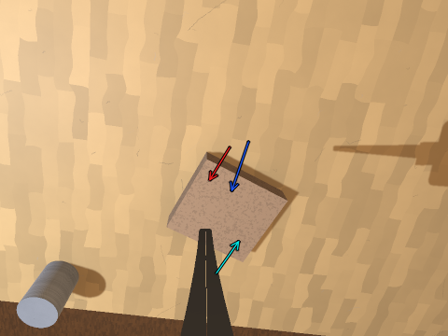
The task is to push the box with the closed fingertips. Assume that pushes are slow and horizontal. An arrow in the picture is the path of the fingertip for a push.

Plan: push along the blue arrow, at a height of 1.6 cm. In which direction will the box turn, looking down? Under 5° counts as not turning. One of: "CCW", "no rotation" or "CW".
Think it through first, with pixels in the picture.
The push goes from (248, 141) to (231, 190).
In the picture, it goes mostly down.
The center of mass is at (225, 208).
The push's line passes through the center of mass.
Pushing down, through the center of mass, slides it with almost no turn.
Answer: no rotation
